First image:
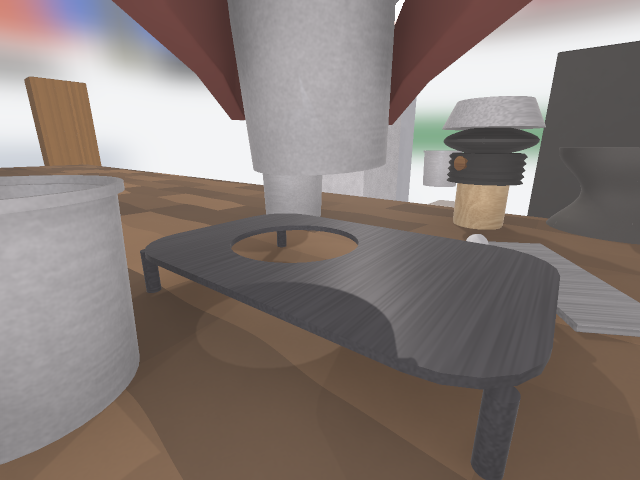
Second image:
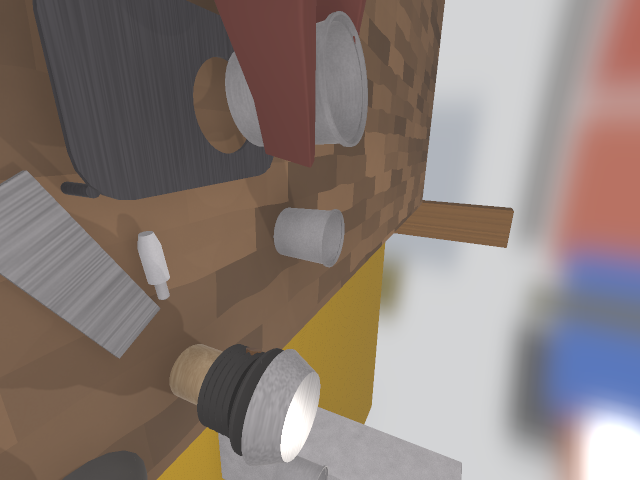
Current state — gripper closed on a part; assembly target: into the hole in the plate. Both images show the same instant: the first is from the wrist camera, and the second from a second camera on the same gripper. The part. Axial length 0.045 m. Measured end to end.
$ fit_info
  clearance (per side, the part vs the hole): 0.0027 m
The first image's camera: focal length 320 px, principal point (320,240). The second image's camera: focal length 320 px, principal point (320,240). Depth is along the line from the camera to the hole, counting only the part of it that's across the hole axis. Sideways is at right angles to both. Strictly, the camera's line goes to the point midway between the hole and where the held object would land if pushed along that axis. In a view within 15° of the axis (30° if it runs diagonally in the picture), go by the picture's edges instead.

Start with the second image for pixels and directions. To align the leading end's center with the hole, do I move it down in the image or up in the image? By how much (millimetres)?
3.3 mm down

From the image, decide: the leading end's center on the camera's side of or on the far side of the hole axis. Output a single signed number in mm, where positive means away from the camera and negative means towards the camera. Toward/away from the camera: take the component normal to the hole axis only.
-12.7
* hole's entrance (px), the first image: (295,240)
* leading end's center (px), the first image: (319,164)
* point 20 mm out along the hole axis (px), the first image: (294,186)
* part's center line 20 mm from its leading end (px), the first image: (316,95)
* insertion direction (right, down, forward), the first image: [0.00, 0.96, 0.29]
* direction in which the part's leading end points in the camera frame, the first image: [0.05, 0.93, 0.36]
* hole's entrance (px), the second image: (227,107)
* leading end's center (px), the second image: (257,99)
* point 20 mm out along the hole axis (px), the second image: (259,106)
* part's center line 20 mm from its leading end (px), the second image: (295,92)
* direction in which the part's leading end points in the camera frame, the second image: [-0.90, -0.06, 0.44]
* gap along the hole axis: 28.4 mm
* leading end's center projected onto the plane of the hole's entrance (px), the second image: (209,101)
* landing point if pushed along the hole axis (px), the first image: (319,248)

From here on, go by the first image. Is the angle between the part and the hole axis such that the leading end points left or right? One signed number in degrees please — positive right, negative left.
3

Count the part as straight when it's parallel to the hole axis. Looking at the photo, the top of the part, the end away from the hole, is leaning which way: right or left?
left
